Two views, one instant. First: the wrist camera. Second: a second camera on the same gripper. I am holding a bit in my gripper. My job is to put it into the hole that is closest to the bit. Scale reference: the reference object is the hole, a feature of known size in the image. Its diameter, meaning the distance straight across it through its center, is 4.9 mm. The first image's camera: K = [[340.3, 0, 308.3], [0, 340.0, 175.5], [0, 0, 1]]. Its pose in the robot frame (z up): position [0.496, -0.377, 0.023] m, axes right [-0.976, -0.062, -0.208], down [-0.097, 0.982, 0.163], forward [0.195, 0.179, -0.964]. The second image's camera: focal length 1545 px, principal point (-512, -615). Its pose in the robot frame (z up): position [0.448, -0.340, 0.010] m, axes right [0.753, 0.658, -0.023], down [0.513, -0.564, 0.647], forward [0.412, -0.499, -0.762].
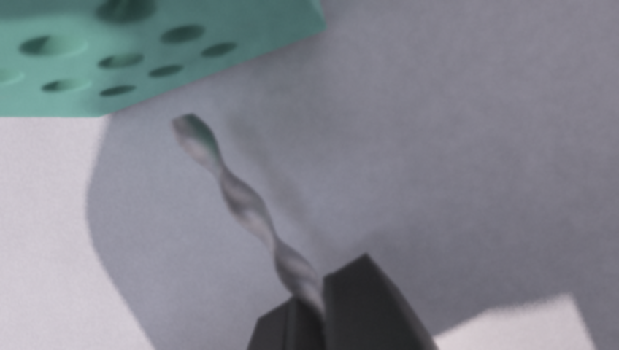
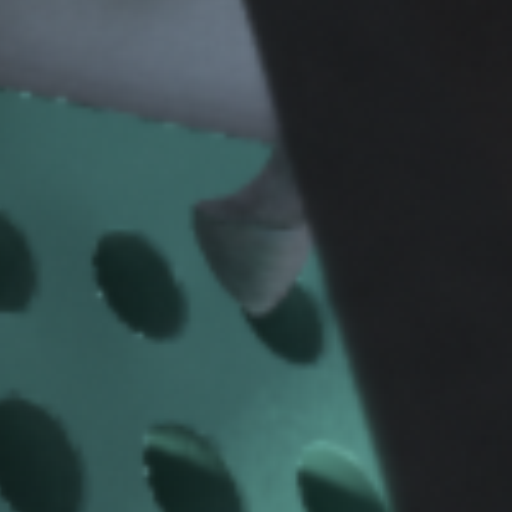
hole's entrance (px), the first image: (167, 71)
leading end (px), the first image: (181, 118)
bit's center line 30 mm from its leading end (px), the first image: (313, 297)
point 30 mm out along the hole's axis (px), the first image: (235, 274)
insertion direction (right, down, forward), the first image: [-0.29, -0.95, -0.10]
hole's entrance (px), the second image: (140, 282)
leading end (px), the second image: (228, 260)
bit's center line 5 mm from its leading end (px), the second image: (265, 213)
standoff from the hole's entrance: 6.8 mm
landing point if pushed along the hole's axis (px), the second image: (137, 312)
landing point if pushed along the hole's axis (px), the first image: (164, 68)

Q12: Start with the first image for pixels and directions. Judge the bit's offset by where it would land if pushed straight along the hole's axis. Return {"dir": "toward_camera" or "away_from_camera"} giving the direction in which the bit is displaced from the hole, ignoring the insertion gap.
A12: {"dir": "toward_camera"}

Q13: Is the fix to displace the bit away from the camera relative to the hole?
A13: Yes

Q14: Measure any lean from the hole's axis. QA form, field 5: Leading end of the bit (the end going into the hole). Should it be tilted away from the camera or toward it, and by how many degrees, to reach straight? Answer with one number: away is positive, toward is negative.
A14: -10°

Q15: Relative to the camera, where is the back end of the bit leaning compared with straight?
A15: Toward the camera

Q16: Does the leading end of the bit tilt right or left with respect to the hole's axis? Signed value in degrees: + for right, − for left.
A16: -17

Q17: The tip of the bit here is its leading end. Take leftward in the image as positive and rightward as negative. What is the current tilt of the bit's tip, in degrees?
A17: 17°

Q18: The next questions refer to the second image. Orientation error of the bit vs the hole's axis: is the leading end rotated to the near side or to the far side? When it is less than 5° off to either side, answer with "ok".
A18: far side

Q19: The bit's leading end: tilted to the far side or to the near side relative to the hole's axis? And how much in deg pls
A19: far side, 17°
